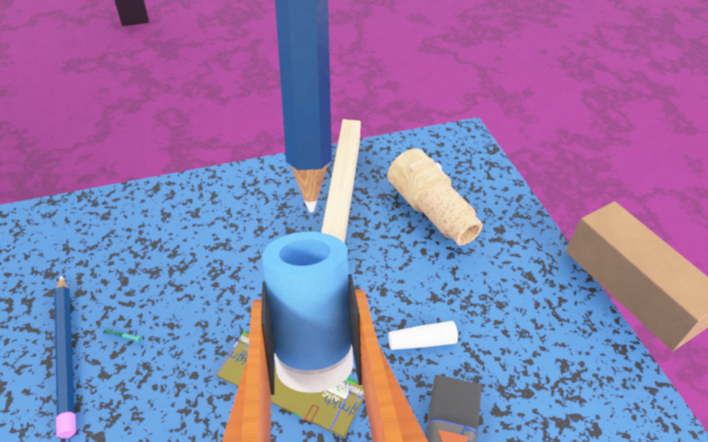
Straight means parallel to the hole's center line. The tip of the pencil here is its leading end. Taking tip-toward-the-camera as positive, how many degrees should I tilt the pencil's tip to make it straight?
4 degrees
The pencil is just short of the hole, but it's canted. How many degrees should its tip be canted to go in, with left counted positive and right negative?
-2°
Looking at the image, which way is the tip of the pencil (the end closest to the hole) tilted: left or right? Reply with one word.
left
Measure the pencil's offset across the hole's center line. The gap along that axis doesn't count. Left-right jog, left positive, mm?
2 mm
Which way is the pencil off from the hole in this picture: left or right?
right
